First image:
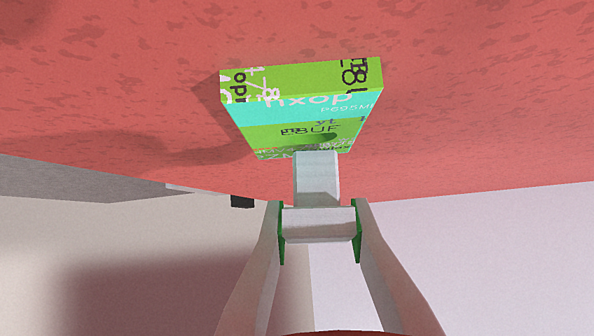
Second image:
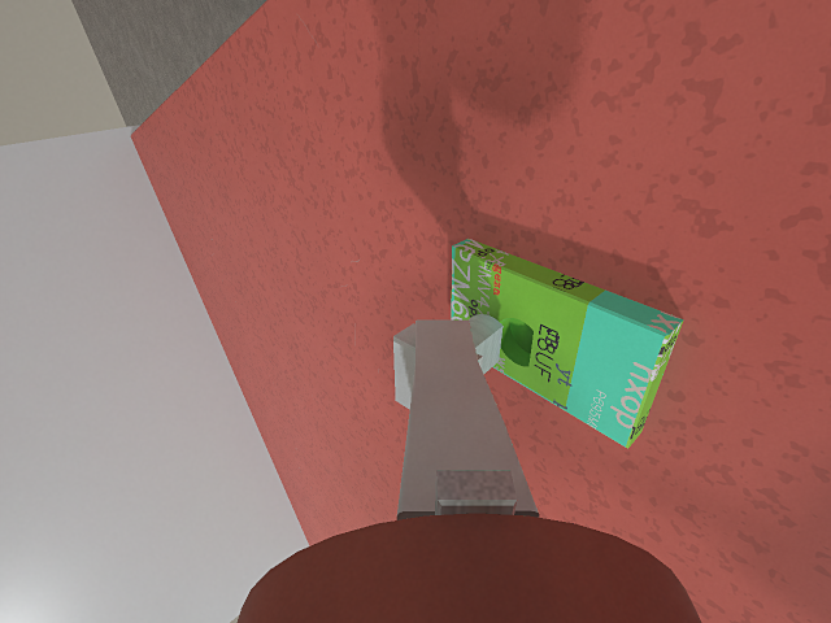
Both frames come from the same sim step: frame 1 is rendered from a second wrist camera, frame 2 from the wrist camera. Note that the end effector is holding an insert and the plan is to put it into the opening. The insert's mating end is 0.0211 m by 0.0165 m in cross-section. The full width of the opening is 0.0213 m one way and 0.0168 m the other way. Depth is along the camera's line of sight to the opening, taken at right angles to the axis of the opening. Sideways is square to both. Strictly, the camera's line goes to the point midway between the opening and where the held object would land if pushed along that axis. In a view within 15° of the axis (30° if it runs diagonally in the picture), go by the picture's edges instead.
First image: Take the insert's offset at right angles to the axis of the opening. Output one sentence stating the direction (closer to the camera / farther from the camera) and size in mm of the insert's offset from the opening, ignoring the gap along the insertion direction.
The insert is 10.7 mm farther from the camera.
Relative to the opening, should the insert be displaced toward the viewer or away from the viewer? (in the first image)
Toward the viewer
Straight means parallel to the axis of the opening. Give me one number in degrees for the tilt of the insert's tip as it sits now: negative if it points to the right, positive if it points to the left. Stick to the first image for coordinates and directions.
-3°
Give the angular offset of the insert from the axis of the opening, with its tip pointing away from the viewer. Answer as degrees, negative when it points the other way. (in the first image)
7
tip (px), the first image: [314, 154]
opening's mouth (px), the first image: [313, 137]
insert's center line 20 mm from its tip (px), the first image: [316, 195]
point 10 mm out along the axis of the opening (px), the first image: [315, 159]
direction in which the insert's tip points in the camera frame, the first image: [-0.02, -0.95, 0.30]
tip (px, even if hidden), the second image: [488, 337]
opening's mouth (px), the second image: [518, 342]
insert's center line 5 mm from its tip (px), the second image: [481, 343]
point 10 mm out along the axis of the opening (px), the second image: [501, 354]
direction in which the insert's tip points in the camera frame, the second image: [0.66, -0.40, 0.64]
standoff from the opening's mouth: 5.0 mm
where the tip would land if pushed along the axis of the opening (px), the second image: [496, 332]
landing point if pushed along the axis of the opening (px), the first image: [313, 143]
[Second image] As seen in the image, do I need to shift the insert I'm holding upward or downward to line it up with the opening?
downward
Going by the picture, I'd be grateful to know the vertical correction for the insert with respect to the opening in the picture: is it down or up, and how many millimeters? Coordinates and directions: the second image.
Down, 8.2 mm
